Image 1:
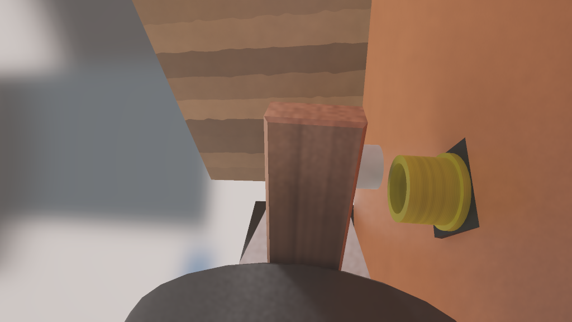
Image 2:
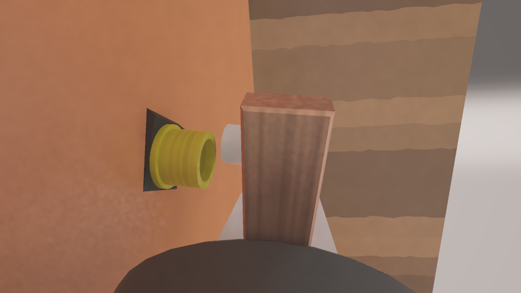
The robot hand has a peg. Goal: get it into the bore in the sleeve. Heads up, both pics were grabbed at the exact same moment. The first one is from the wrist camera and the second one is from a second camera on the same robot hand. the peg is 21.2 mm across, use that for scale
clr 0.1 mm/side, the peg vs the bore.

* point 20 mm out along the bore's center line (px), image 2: [247, 164]
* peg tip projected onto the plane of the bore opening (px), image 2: [217, 142]

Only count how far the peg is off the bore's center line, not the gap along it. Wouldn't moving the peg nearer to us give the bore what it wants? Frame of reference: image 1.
Yes
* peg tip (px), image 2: [227, 143]
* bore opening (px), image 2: [207, 160]

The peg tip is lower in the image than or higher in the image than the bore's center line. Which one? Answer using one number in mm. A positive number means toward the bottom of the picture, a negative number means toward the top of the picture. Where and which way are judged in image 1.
-9.0

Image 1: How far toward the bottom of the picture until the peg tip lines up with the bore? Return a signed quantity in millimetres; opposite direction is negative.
9.0
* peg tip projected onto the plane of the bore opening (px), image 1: [388, 167]
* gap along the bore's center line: 5.4 mm
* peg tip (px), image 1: [376, 167]
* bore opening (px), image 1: [397, 188]
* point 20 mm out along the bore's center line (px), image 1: [349, 185]
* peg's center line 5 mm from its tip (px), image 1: [366, 166]

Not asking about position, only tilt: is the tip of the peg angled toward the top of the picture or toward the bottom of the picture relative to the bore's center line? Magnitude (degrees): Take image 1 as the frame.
1° up

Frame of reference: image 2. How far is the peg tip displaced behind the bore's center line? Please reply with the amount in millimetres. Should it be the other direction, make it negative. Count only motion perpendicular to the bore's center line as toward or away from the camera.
14.0
